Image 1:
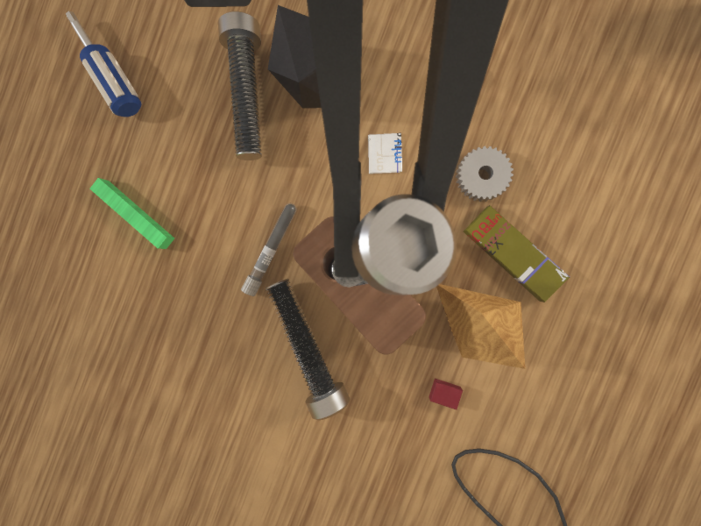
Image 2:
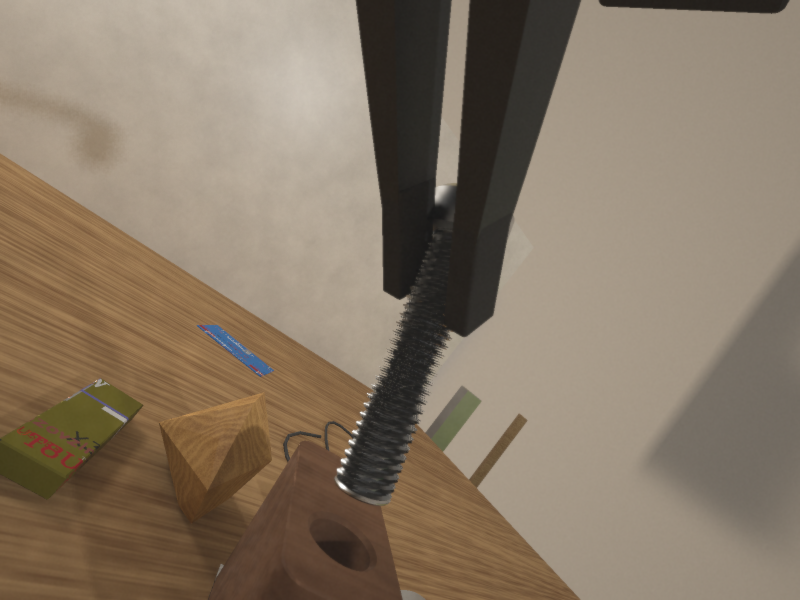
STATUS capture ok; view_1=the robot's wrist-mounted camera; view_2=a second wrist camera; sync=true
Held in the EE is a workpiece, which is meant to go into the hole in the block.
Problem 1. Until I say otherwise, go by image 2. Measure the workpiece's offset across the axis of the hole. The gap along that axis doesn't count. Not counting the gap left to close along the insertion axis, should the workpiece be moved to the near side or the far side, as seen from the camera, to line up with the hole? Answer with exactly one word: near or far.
near

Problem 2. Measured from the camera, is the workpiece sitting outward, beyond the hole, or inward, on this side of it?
Outward

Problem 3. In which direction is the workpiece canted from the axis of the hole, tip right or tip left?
right

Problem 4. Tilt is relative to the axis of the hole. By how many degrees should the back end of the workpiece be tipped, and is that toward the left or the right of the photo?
10°, toward the right.

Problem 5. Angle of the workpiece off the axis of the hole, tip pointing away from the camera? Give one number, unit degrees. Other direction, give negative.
-3
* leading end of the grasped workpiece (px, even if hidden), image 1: [348, 269]
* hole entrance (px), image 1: [340, 262]
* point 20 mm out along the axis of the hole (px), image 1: [339, 260]
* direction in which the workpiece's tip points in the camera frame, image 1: [-0.18, 0.10, 0.98]
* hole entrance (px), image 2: [342, 539]
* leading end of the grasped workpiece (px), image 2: [361, 491]
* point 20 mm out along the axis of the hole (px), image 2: [377, 481]
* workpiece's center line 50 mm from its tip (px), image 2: [418, 344]
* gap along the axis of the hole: 12 mm
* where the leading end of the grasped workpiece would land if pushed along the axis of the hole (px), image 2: [340, 525]
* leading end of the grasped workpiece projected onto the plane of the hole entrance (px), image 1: [348, 271]

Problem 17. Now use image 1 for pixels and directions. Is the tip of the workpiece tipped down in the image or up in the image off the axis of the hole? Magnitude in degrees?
down, 1 deg

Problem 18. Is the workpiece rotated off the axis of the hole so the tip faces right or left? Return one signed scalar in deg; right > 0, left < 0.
-11

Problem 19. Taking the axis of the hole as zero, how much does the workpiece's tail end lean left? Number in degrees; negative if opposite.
-11
